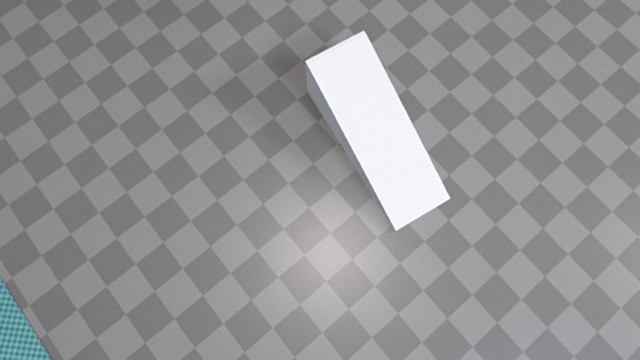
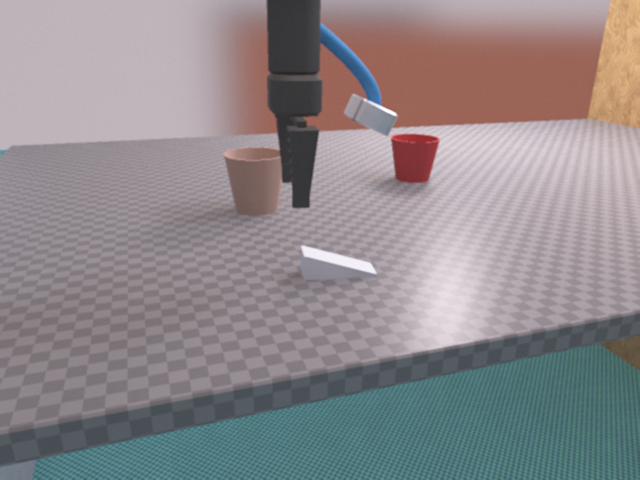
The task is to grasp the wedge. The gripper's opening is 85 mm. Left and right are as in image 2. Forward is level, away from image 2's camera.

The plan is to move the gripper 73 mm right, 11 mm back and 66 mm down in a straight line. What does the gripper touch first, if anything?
Nothing
